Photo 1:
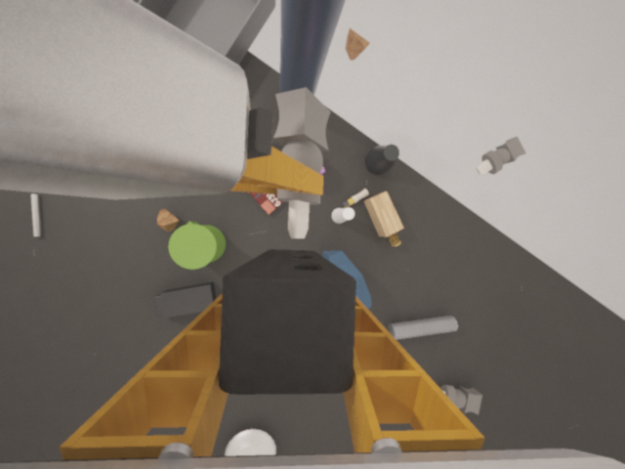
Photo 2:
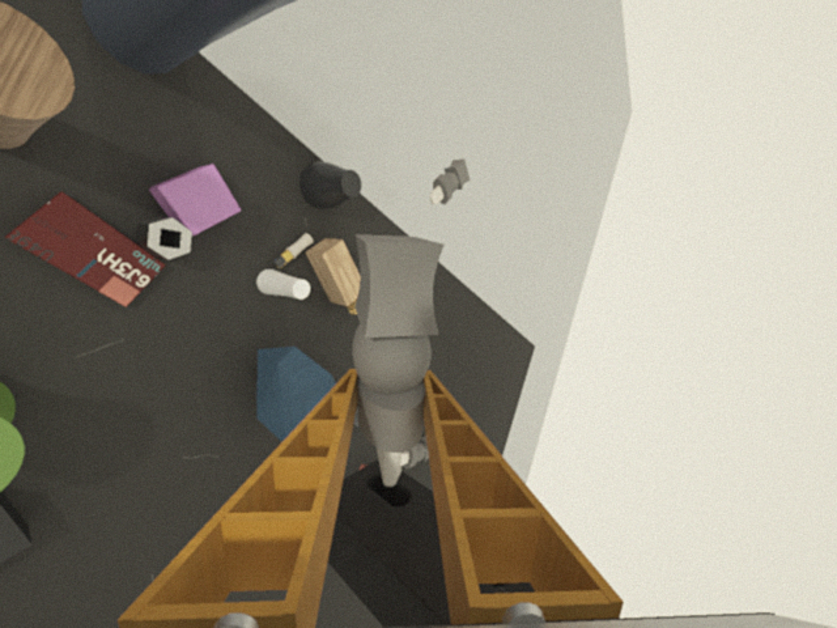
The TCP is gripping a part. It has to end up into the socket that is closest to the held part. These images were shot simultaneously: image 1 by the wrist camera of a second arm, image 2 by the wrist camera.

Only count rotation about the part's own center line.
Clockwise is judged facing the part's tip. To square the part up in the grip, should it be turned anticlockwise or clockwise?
Anticlockwise
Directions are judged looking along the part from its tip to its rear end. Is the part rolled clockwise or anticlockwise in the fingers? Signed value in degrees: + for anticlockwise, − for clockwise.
-11
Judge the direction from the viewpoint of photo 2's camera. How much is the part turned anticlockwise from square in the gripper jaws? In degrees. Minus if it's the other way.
11
